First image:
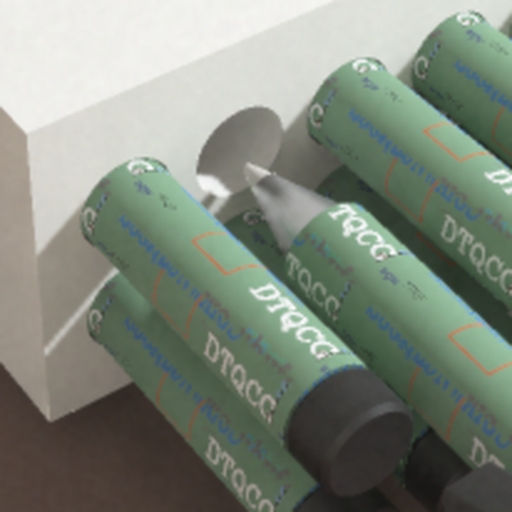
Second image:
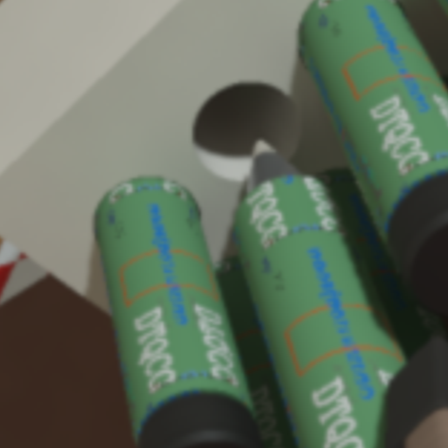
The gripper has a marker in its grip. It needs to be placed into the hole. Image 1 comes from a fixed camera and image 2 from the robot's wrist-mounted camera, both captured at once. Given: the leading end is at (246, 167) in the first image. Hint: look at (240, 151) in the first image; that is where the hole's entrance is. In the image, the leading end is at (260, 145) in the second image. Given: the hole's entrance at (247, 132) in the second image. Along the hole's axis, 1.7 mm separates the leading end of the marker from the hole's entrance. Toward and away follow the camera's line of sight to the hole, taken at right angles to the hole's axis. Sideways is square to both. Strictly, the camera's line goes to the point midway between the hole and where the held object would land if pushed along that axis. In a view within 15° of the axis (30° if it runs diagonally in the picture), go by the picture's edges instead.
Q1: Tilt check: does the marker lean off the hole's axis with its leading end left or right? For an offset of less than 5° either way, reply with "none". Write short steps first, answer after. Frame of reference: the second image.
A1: Leading end at (260, 145)
50 mm back along its center line: (321, 317)
If it were straight, that would be at (320, 311)
The difference has a component of 0.2 px left
At about 6.6 px/mm, that's 0.2 / 6.6 = 0.0 mm
Its tail end leans asin(0.0 / 50) = 0° that way
So: none
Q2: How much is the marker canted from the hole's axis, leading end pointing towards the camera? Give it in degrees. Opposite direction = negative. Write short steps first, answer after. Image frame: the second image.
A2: Leading end at (260, 145)
50 mm back along its center line: (321, 317)
If it were straight, that would be at (320, 311)
The difference has a component of 5.9 px farther from the camera
At about 5.22 px/mm, that's 5.9 / 5.22 = 1.1 mm
Its tail end leans asin(1.1 / 50) = 1° that way, so its leading end points closer to the camera
So: +1
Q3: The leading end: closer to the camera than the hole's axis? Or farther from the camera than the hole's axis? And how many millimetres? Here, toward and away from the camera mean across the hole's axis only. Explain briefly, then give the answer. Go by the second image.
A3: The second image: leading end at (260, 145), hole at (247, 132)
The first image: leading end at (246, 167), hole at (240, 151)
Let g be the gap along the axis, d the offset away from the second image's camera, and s the offset to the right in the second image
s ≈ 1.3 mm
In the second image it looks 2.9 mm out along the axis: 0.51 g + 0.86 d = 2.9
In the first image it looks 2.8 mm out along the axis: 0.78 g + 0.31 d + 0.54 s = 2.8
Solving: g = 1.8 mm, d = 2.3 mm
So: 2.3 mm farther
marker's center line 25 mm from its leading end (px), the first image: (328, 247)
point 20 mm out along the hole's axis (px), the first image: (305, 212)
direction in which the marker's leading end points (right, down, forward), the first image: [-0.51, -0.51, 0.69]
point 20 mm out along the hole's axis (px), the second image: (268, 191)
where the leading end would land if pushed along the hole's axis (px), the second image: (258, 140)
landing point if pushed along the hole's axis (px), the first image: (241, 162)
